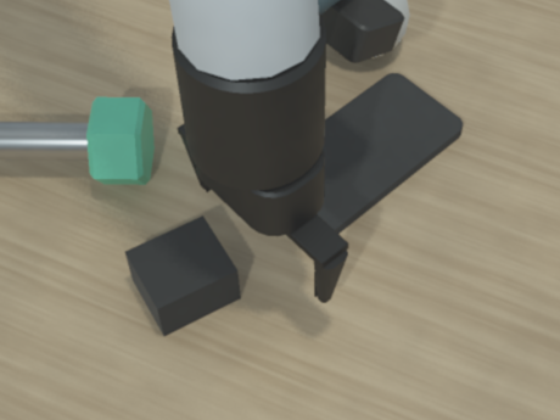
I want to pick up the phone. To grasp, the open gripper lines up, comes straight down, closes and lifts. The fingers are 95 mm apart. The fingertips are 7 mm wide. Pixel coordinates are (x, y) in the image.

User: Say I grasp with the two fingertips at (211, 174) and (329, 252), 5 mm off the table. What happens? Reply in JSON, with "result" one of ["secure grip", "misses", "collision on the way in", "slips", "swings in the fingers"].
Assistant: {"result": "slips"}
